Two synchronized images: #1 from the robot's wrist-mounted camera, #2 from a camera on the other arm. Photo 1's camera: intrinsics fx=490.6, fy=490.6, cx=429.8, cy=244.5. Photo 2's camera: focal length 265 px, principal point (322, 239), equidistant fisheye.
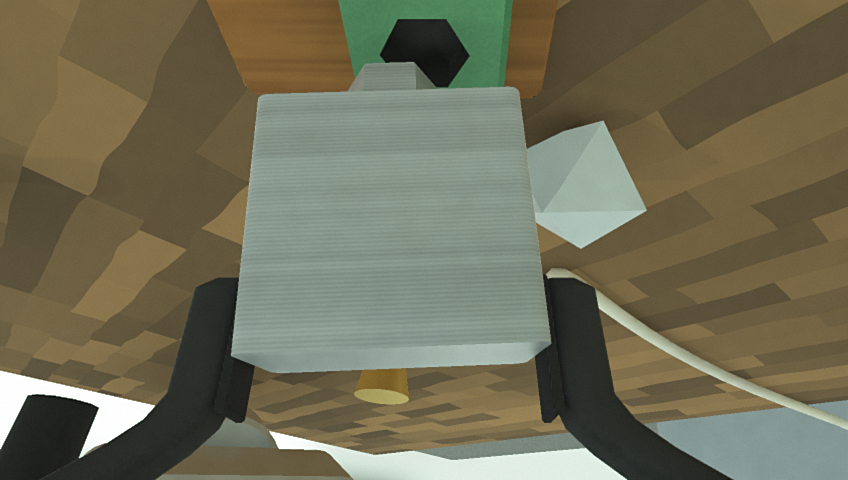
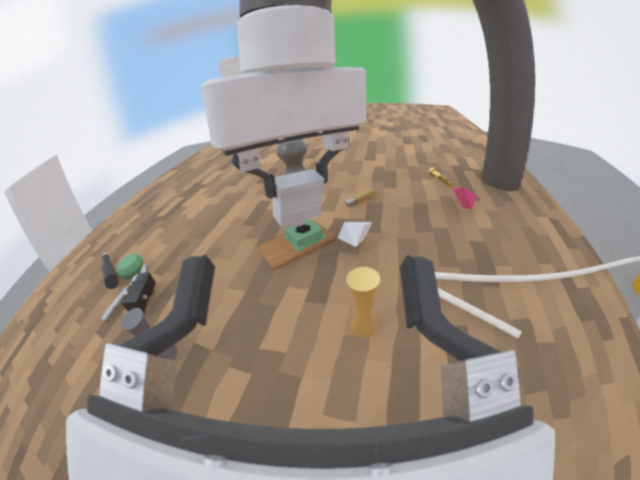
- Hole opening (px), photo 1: (424, 55)
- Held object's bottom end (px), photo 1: (392, 90)
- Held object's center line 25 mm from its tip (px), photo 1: (394, 209)
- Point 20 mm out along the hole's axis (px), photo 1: (415, 126)
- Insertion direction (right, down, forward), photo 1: [0.07, -0.84, 0.53]
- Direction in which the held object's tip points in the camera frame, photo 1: [-0.04, -0.93, 0.36]
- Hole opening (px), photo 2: (303, 228)
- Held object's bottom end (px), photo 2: (296, 221)
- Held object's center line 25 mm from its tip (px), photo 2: (297, 201)
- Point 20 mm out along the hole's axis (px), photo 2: (300, 212)
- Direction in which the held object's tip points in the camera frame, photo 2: [-0.08, 0.73, 0.68]
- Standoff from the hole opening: 11.2 mm
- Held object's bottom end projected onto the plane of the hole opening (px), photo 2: (298, 230)
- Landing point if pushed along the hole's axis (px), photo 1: (398, 53)

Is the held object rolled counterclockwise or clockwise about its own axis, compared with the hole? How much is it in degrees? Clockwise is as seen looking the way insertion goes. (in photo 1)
3 degrees clockwise

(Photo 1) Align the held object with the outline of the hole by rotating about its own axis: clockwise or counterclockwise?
Counterclockwise

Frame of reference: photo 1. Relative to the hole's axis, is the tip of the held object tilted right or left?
Left

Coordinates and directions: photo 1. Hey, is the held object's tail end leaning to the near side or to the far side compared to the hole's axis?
Far side

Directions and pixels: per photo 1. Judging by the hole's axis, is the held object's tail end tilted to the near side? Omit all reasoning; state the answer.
No

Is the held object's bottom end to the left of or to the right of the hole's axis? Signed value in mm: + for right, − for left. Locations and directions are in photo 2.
-5.0

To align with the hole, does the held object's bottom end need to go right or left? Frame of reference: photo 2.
Right

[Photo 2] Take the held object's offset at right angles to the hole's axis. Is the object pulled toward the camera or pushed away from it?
pulled

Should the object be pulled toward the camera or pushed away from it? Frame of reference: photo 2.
pushed

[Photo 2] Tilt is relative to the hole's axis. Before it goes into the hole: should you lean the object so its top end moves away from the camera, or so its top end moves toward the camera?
away

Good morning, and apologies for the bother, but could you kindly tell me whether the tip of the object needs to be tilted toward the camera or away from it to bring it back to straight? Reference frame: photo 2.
Toward
